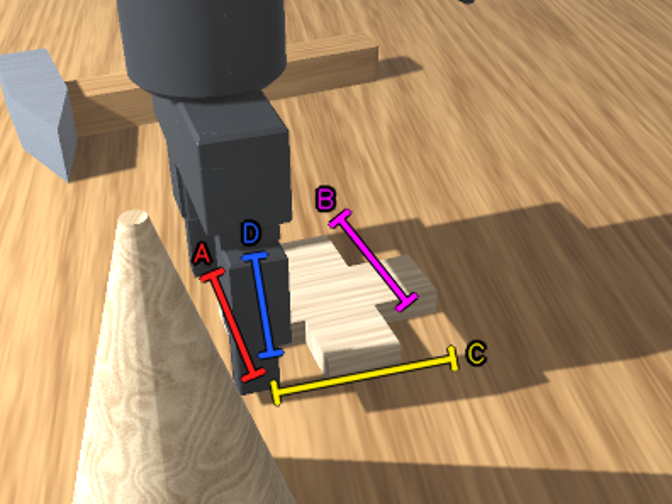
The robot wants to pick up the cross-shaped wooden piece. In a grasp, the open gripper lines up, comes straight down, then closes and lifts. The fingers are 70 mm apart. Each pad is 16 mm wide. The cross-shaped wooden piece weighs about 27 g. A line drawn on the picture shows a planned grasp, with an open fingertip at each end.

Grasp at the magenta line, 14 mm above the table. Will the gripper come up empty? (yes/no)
yes
